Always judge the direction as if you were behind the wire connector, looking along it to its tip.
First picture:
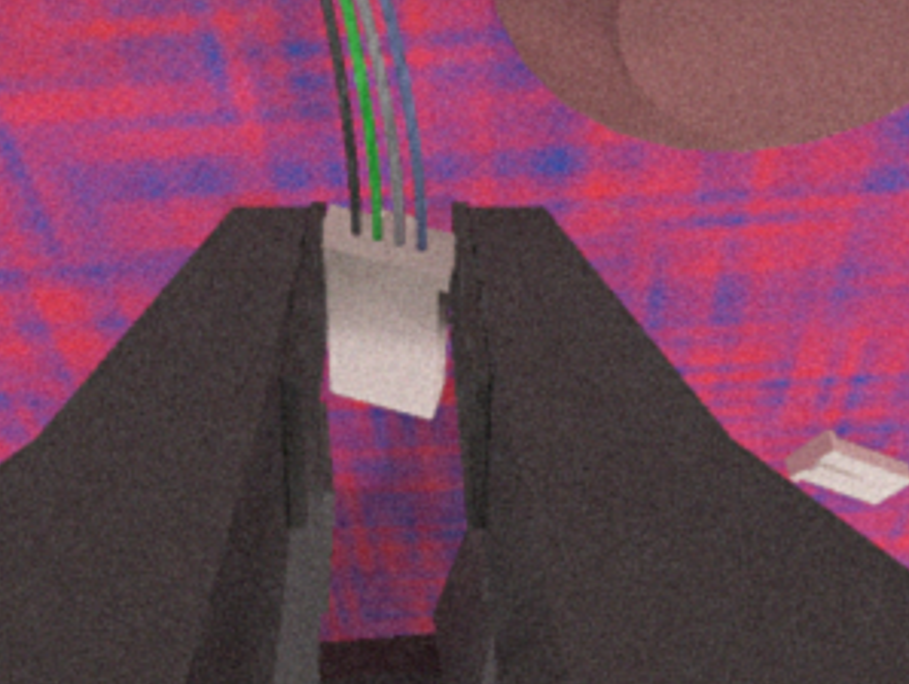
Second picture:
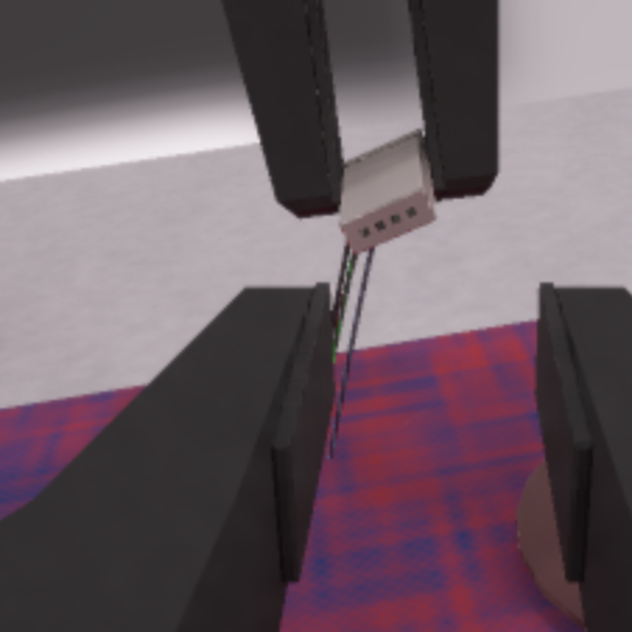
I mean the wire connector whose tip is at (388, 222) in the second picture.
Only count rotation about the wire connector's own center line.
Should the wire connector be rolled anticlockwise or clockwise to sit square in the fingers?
anticlockwise
